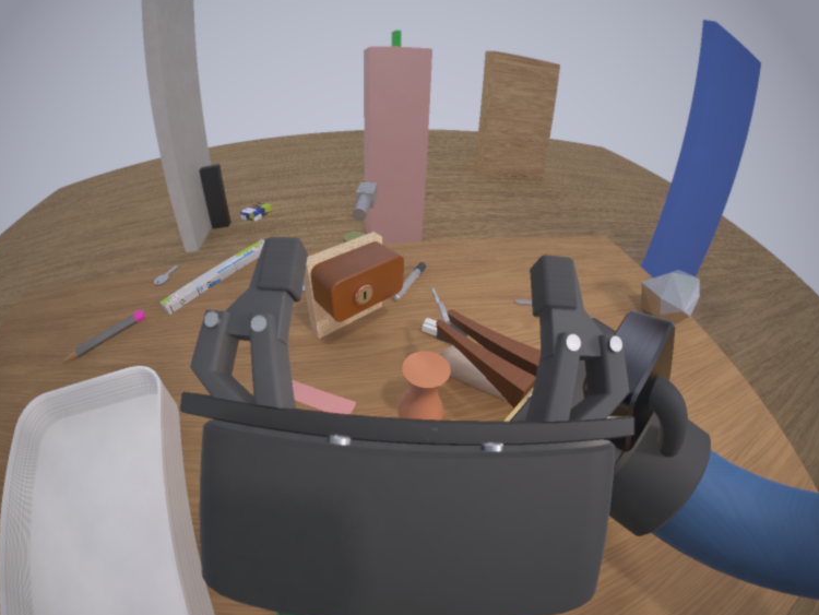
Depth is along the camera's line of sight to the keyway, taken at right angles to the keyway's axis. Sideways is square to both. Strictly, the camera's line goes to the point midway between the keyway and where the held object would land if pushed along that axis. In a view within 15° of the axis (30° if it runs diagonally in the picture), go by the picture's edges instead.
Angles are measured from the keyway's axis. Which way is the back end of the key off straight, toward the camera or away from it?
Toward the camera, by 22°.
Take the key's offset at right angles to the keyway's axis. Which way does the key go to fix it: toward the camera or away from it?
Toward the camera, 22.1 mm.
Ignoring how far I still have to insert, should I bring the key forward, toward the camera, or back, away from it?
I should bring it forward.
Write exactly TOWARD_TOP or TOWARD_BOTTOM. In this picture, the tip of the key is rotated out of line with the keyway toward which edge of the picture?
TOWARD_TOP
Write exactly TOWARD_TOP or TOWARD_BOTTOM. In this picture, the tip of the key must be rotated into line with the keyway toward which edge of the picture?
TOWARD_BOTTOM
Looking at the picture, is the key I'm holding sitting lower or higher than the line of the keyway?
higher
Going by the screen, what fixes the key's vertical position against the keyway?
Bring it lower
